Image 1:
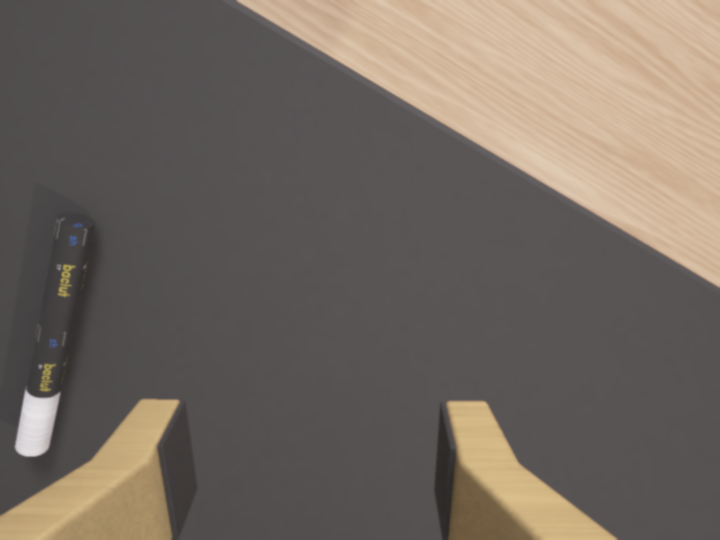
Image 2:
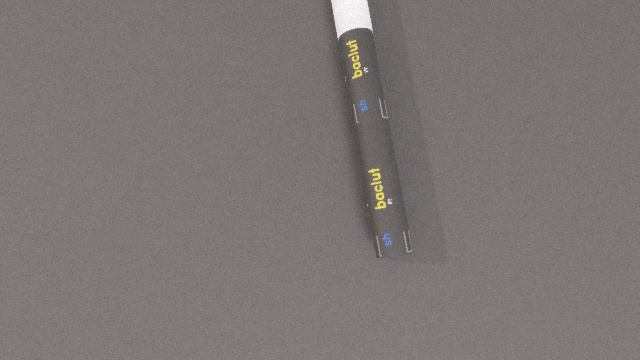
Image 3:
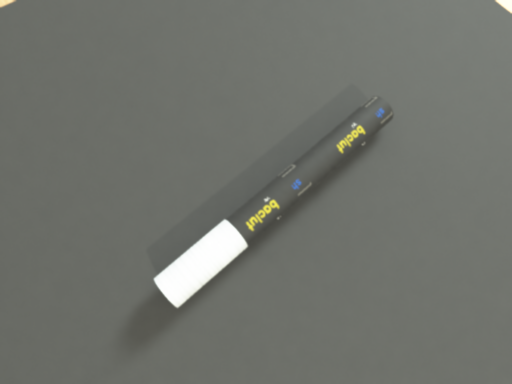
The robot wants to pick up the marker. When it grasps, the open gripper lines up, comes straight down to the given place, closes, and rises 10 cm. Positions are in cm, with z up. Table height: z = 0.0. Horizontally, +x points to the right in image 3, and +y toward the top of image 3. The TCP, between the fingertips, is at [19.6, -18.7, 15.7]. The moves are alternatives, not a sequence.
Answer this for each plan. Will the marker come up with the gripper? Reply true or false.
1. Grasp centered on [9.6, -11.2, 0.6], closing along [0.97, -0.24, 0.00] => false
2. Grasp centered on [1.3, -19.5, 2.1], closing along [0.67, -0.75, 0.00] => false
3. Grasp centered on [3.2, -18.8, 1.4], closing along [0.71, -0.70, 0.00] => false
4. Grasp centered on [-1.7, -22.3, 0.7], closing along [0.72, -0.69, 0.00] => true
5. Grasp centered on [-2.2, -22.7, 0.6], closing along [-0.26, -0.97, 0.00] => false
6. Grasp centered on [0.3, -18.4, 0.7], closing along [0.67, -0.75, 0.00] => true
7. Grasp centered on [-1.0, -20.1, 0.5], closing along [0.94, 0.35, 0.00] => false
